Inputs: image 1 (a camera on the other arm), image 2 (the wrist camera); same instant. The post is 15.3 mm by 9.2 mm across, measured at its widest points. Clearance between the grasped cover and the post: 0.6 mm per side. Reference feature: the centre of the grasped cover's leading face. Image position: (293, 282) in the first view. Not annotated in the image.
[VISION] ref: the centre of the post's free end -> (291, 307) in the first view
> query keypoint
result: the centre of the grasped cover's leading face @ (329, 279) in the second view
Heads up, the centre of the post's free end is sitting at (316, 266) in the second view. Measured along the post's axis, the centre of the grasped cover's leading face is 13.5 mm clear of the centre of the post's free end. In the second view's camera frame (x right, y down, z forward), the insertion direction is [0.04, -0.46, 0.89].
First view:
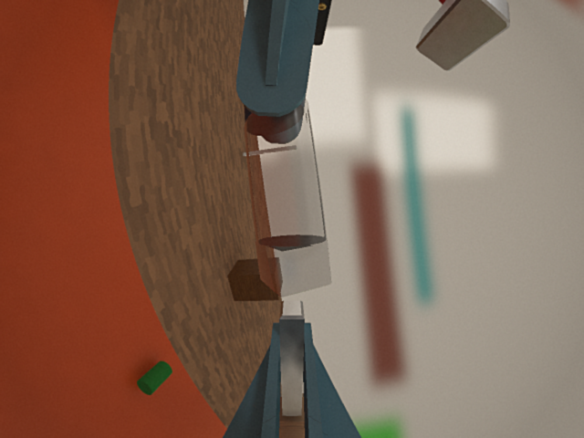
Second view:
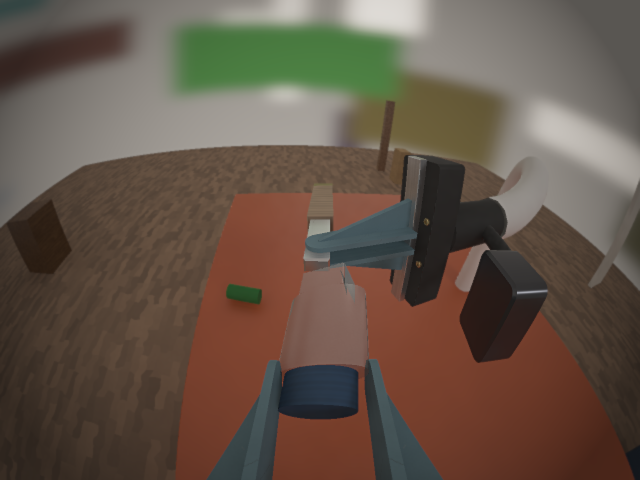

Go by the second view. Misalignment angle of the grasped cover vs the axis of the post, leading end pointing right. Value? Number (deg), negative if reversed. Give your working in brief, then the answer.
Leading end at (329, 279)
50 mm back along its center line: (321, 362)
If it were straight, that would be at (328, 354)
The difference has a component of 5.9 px left
At about 2.53 px/mm, that's 5.9 / 2.53 = 2.3 mm
Its back end leans asin(2.3 / 50) = 3° that way, so its leading end points right
=> 3

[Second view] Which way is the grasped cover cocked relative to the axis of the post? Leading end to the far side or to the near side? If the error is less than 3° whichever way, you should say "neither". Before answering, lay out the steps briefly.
If it were straight, the grasped cover would be seen about 36° from end-on
It's seen about 43° from end-on
Its back end leans 43 - 36 = 7° to the far side, so its leading end points to the near side
=> Near side

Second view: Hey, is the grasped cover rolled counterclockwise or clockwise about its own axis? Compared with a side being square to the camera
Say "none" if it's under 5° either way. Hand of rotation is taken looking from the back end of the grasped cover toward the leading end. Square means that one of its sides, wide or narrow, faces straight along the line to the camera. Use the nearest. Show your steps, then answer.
Across its leading end, its midline runs from (309, 284) to (350, 273)
Square to the camera, that would run from (307, 277) to (351, 281)
So it's rolled about 26° counterclockwise
=> Counterclockwise

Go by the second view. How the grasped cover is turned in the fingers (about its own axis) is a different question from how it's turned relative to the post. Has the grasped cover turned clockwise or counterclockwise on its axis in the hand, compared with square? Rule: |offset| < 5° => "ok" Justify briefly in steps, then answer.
Across its leading end, its midline runs from (309, 284) to (350, 273)
Square in the fingers, that would run from (307, 278) to (351, 280)
So it's rolled about 23° counterclockwise
=> Counterclockwise

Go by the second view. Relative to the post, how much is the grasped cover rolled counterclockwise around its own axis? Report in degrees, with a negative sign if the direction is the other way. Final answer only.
22

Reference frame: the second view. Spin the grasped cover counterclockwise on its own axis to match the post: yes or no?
No

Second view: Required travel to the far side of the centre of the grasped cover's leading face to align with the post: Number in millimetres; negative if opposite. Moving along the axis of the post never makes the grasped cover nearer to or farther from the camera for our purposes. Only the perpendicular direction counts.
0.7

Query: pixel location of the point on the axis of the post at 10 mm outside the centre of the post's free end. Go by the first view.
(291, 284)

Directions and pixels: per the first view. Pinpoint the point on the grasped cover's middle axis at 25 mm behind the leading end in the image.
(284, 209)

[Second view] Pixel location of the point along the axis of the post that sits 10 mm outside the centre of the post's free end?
(315, 276)

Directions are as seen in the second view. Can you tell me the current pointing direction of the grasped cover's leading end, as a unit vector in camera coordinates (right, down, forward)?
[0.09, -0.56, 0.82]

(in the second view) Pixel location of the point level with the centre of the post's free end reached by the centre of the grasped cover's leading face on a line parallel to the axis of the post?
(329, 265)

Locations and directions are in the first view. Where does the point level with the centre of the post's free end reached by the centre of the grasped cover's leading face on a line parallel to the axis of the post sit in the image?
(293, 316)

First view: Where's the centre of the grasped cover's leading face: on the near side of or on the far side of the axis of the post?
Near side
